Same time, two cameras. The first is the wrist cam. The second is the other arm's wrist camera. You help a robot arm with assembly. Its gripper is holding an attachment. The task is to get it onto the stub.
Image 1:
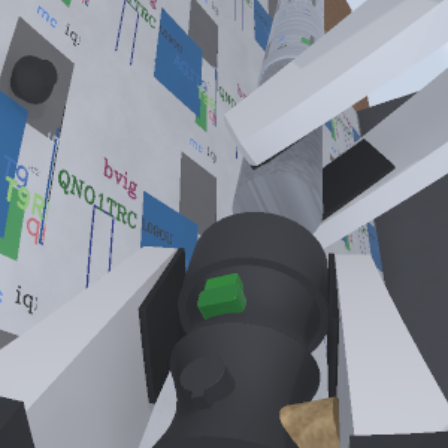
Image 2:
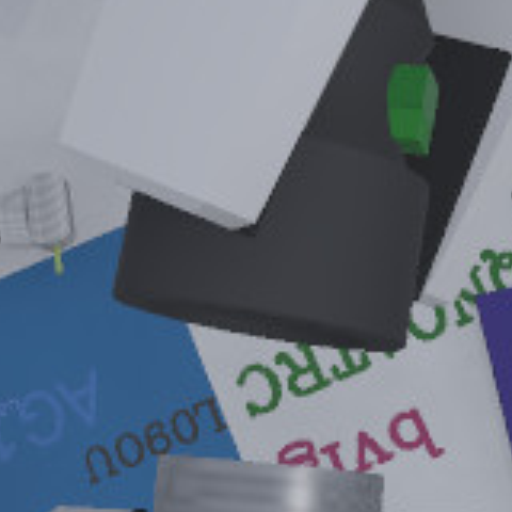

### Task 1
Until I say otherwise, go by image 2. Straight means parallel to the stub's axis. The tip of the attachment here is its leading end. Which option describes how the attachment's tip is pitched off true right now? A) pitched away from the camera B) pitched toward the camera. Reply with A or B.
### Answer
A
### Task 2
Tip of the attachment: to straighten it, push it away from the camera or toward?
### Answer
Toward
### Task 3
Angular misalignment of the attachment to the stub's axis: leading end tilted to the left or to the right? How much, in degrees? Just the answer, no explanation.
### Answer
left, 5°
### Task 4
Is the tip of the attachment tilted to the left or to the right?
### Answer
The tip is tilted to the left.
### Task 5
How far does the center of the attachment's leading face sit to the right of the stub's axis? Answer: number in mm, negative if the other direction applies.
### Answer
-2.2
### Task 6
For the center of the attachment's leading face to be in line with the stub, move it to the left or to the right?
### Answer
right
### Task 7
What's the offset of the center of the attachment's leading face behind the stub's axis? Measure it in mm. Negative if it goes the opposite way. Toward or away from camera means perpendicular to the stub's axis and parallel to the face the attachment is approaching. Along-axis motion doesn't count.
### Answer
5.0
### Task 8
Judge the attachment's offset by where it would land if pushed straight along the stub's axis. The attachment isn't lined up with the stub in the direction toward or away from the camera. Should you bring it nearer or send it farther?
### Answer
Nearer
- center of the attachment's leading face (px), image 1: (259, 268)
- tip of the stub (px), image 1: (277, 211)
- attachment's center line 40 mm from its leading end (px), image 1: (236, 428)
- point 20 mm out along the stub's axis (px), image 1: (270, 276)
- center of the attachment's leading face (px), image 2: (257, 326)
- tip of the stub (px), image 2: (271, 466)
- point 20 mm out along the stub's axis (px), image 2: (290, 239)
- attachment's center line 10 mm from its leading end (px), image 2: (276, 219)
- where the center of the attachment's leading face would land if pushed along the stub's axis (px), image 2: (245, 466)
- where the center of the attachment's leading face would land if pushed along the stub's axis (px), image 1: (265, 228)
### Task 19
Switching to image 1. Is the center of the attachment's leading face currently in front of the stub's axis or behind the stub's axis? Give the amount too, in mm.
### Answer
behind, 5.0 mm
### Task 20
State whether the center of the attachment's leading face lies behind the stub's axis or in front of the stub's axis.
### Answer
behind
